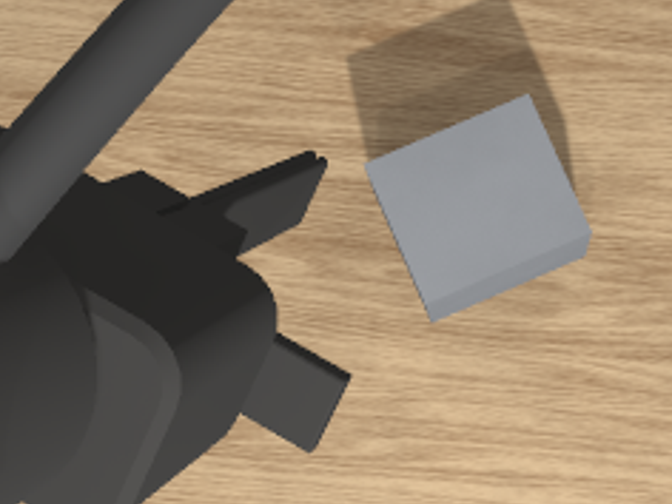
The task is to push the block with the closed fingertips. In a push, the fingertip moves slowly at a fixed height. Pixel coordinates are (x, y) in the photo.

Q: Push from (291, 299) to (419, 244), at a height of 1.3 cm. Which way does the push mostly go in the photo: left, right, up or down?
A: right

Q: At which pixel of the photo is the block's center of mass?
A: (478, 212)

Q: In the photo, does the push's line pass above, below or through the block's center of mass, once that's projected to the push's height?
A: Through it

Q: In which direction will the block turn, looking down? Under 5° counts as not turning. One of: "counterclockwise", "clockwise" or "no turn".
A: no turn
